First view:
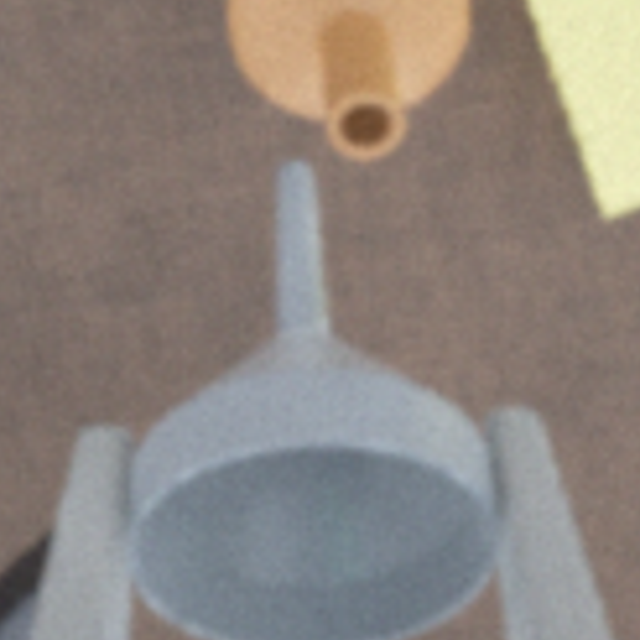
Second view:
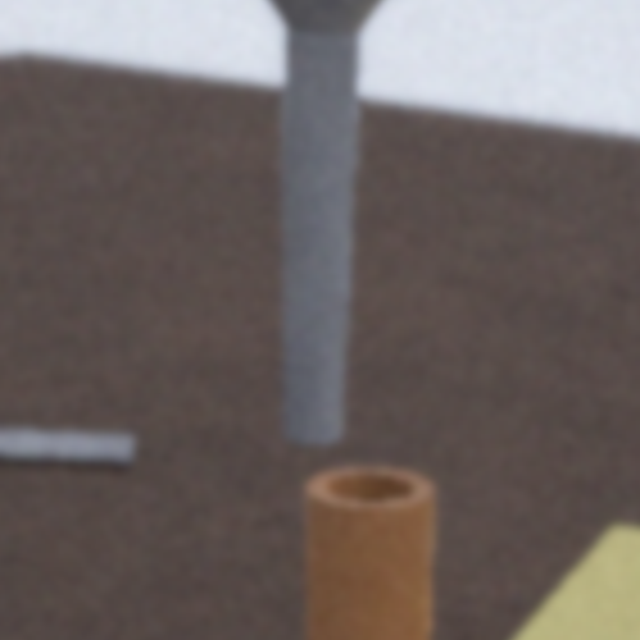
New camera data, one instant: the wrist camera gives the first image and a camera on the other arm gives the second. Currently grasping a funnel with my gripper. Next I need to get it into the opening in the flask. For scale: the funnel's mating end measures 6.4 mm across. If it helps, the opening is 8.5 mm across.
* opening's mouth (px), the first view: x=366, y=126
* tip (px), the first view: x=295, y=175
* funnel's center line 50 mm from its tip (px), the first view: x=307, y=428
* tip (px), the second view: x=312, y=434
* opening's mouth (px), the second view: x=370, y=487
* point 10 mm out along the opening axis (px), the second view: x=372, y=383
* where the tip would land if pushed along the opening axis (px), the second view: x=311, y=522
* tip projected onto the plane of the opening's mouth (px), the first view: x=292, y=144
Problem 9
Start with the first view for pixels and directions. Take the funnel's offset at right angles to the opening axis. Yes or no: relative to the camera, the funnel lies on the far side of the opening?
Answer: Yes
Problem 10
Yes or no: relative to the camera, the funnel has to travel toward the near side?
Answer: Yes
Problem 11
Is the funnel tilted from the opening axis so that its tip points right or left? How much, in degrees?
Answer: right, 1 degree
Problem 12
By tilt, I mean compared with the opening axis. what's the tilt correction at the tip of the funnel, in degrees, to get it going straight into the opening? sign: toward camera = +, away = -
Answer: -2°
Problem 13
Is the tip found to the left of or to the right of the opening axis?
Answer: left
